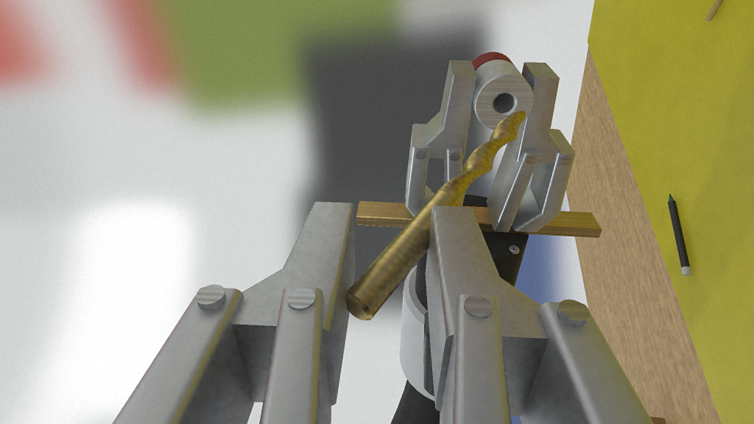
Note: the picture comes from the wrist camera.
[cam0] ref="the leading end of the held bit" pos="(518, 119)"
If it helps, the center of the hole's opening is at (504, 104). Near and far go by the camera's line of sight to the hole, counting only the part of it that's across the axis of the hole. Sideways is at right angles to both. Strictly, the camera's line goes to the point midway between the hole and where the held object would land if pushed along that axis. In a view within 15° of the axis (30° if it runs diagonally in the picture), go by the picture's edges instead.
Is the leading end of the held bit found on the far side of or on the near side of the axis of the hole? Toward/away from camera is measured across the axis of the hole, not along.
near side

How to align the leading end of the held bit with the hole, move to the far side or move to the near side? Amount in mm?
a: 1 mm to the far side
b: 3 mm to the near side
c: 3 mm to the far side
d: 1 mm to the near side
c

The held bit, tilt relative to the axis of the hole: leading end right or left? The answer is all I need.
right

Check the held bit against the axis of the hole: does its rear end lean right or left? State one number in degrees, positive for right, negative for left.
-31
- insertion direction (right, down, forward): [0.08, -0.56, 0.83]
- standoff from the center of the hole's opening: 25 mm
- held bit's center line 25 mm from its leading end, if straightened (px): (535, 150)
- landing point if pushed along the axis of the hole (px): (505, 96)
